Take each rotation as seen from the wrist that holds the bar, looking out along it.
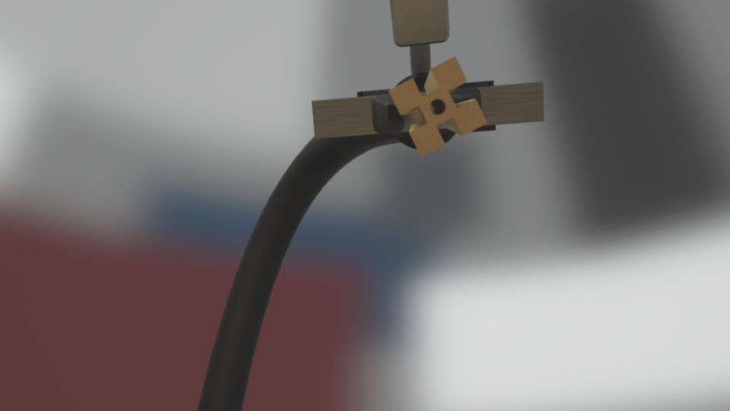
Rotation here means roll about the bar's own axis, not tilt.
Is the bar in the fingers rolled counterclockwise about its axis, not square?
No
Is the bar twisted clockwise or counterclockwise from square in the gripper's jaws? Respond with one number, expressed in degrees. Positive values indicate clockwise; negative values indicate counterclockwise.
+22
